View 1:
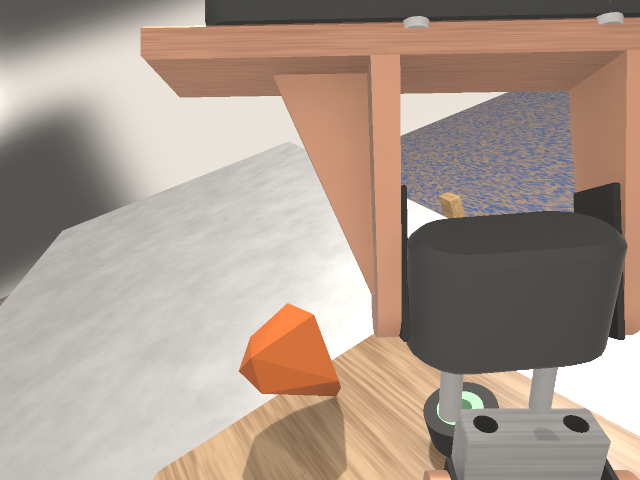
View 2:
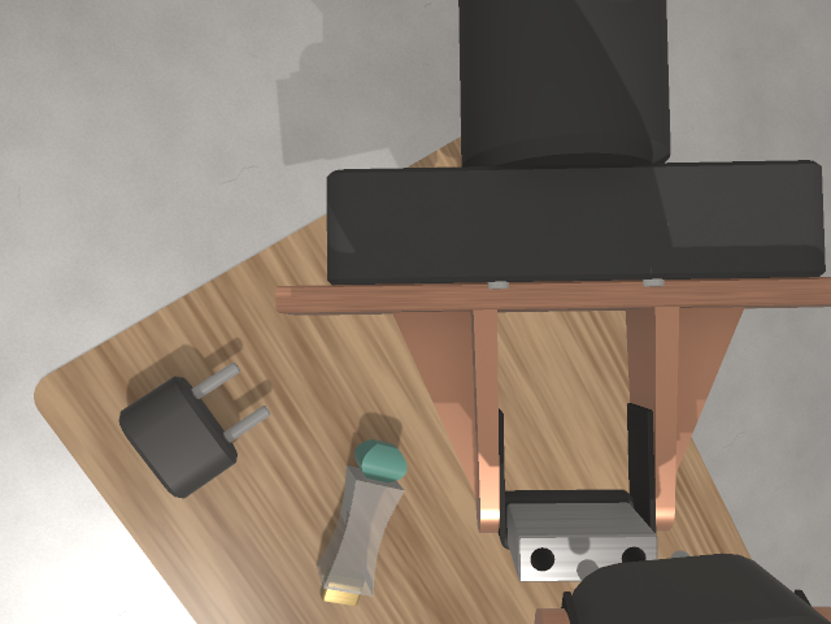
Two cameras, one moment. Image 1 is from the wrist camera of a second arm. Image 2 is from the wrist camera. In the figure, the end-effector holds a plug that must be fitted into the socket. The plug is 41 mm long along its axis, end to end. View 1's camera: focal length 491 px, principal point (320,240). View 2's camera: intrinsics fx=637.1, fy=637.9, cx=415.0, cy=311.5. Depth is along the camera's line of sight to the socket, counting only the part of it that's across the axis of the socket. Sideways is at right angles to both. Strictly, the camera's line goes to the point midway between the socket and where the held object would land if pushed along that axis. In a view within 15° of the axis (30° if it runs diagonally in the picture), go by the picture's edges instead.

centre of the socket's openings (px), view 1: (530,423)
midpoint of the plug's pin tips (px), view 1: (494,412)
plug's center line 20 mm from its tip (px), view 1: (503,332)
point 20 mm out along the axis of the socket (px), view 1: (545,344)
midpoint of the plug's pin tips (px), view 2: (632,564)
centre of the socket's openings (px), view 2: (588,559)
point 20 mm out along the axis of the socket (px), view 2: (616,610)
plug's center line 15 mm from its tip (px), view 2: (663,601)
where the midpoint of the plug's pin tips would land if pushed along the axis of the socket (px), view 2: (627,556)
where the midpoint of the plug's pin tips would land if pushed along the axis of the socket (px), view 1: (492,425)
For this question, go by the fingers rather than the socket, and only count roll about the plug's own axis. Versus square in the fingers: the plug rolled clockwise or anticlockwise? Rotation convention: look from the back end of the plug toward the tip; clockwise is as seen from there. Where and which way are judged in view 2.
anticlockwise
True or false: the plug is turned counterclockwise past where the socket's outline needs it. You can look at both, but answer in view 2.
True
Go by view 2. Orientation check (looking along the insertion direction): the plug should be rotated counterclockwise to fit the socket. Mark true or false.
False
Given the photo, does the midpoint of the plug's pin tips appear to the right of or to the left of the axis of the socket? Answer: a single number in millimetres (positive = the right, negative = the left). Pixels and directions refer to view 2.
8.2
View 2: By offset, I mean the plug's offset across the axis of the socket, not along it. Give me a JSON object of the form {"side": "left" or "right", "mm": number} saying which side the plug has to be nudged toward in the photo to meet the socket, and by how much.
{"side": "left", "mm": 8.2}
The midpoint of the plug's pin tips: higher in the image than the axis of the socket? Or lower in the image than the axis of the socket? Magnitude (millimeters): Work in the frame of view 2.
higher, 0.6 mm
